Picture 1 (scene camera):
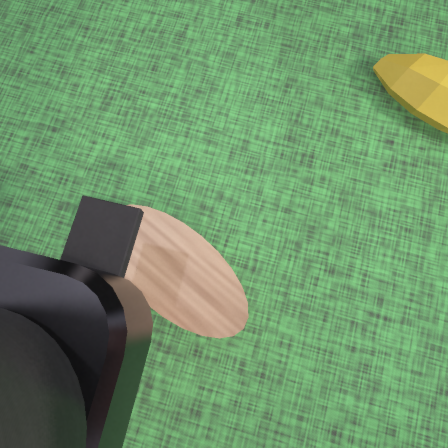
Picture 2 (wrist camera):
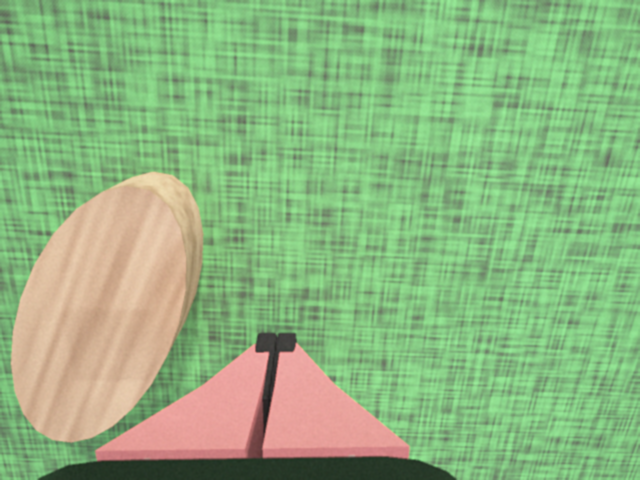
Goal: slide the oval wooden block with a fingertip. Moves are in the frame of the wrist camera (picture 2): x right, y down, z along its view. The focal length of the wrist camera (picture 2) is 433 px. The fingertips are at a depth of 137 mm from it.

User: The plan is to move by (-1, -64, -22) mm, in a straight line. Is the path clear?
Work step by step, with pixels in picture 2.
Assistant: Path of the gripper's tip: (277, 357) to (266, 137)
Height above the table: 7 mm to 7 mm
Nothing is in the way.
Answer: Yes.

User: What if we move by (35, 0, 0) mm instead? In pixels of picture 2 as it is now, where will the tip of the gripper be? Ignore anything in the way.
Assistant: (389, 357)

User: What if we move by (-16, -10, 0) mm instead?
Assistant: (227, 324)
